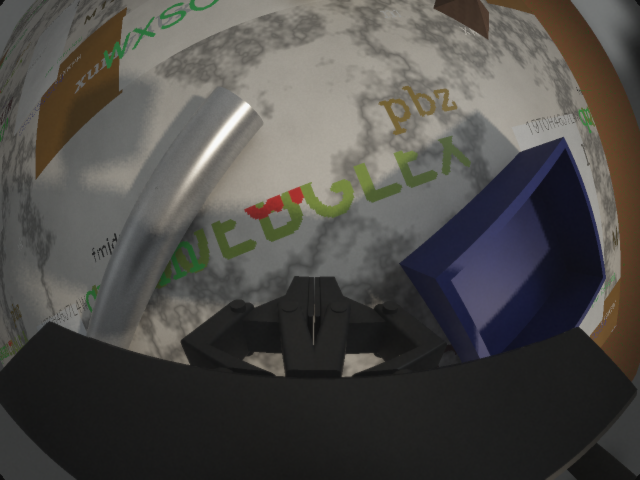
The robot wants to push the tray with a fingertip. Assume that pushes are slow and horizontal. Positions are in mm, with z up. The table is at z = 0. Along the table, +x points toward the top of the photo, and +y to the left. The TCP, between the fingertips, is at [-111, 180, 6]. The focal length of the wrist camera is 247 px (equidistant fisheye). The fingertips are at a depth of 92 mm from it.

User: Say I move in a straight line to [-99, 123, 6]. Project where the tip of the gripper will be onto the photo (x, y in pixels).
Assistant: [450, 258]

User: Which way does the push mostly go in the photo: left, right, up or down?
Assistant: right

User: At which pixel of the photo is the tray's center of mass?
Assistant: [524, 272]

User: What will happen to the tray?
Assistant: It slides, and turns clockwise by about 10° (seen from above).
